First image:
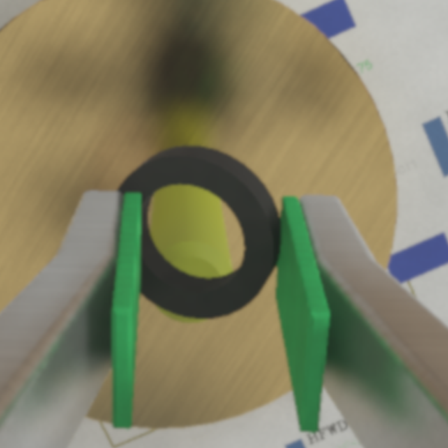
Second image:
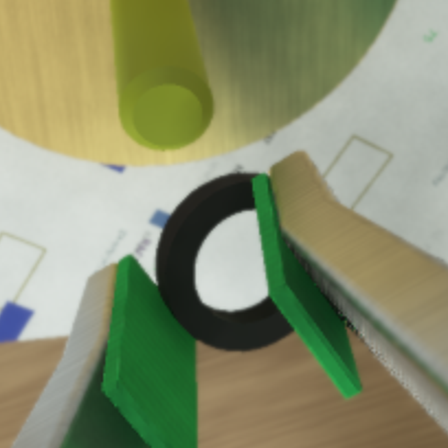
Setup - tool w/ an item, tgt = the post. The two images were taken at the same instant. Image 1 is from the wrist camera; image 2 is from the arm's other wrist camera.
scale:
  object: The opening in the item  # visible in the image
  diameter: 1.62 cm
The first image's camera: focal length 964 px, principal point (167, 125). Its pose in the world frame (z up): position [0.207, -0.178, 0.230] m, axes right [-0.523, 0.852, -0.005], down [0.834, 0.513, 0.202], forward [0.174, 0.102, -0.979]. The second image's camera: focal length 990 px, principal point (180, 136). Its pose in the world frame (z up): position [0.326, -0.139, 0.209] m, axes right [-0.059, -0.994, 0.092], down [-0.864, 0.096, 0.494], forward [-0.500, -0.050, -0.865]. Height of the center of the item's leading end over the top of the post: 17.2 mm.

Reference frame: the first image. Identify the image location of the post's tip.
(190, 286)
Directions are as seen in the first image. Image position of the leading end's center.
(200, 225)
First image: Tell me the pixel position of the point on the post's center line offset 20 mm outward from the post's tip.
(193, 337)
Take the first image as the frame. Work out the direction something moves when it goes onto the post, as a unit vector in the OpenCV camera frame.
[0.00, -0.20, 0.98]
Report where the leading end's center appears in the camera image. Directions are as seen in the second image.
(237, 256)
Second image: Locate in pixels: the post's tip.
(167, 115)
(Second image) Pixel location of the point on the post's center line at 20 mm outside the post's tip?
(179, 188)
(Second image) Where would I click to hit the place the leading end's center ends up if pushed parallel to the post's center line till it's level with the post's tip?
(221, 190)
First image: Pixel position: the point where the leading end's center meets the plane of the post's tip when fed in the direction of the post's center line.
(197, 193)
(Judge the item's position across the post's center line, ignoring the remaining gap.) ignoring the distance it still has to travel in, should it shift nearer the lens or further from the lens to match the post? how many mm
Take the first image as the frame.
further from the lens, 15.8 mm
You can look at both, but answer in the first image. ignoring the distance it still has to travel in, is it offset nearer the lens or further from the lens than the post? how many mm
nearer the lens, 15.8 mm
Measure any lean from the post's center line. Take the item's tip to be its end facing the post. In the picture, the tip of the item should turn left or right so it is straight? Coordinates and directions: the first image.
left
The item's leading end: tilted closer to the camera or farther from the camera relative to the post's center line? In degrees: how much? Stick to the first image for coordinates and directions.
Closer, 5°
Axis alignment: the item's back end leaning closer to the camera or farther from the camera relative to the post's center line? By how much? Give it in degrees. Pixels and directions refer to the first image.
Farther, 5°
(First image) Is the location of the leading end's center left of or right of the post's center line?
Right
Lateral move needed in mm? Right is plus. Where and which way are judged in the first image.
-2.1 mm
